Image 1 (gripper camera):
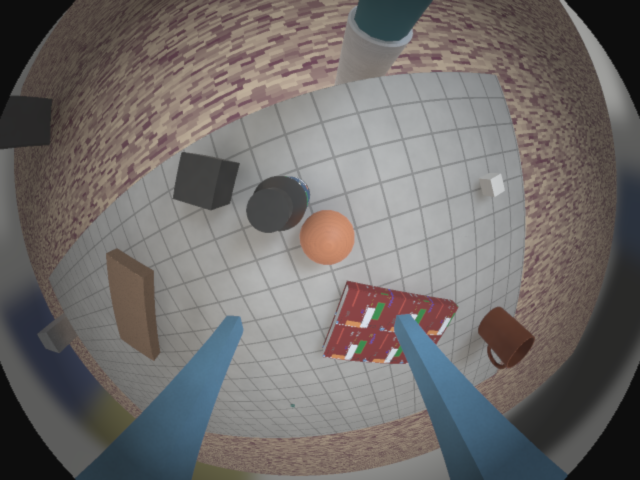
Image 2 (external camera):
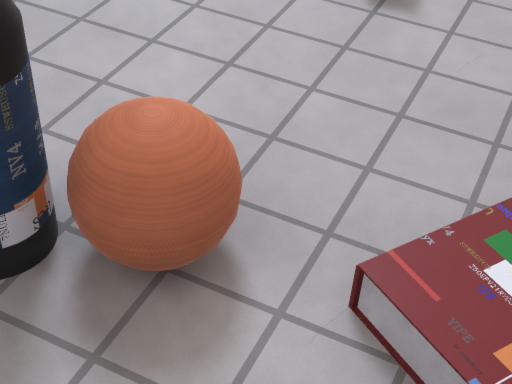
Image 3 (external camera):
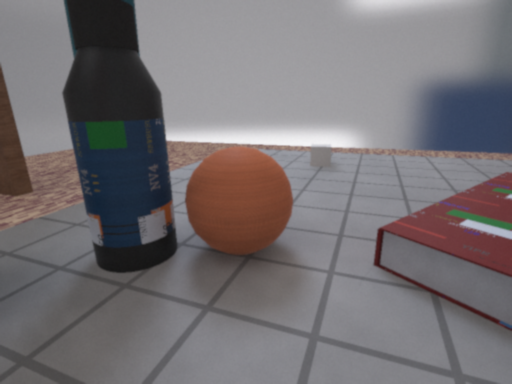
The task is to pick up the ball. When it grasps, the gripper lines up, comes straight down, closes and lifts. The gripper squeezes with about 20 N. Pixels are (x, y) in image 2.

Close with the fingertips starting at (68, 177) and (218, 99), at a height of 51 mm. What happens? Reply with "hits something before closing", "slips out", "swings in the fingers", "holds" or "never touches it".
slips out
